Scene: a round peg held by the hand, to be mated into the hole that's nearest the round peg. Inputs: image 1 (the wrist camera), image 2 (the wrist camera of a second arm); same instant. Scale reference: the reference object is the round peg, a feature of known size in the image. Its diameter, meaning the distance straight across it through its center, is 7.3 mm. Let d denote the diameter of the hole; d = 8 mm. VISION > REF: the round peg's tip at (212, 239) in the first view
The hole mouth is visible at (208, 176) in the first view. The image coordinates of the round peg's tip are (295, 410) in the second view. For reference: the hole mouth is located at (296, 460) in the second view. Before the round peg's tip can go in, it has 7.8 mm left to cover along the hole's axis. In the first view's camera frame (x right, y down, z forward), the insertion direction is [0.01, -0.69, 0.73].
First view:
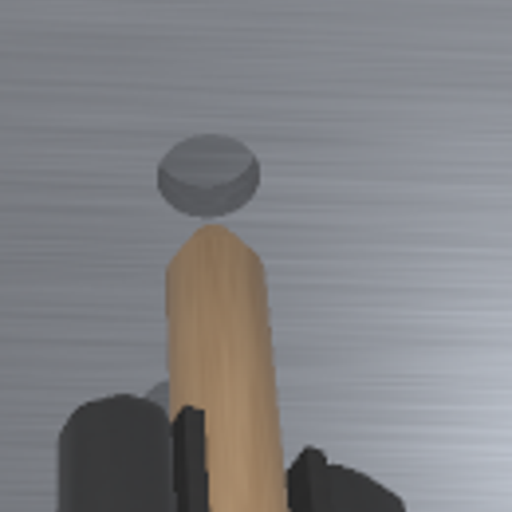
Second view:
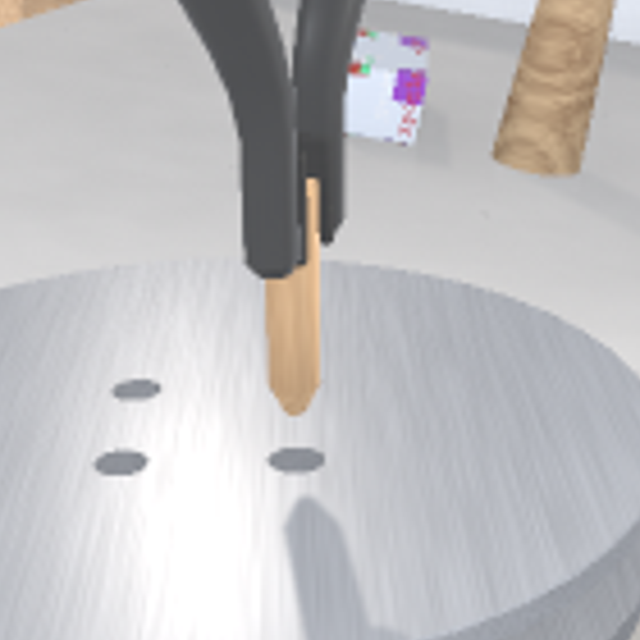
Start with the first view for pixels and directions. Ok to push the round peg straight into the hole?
Yes. It's lined up and straight, so push it straight in.
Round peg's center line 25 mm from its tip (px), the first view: (228, 483)
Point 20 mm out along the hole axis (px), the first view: (220, 350)
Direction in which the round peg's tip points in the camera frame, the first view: [0.01, -0.69, 0.73]
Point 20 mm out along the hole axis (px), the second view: (293, 329)
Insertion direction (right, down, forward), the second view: [0.09, 0.90, 0.43]
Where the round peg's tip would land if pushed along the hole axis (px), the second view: (296, 460)
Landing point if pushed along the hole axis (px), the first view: (208, 176)
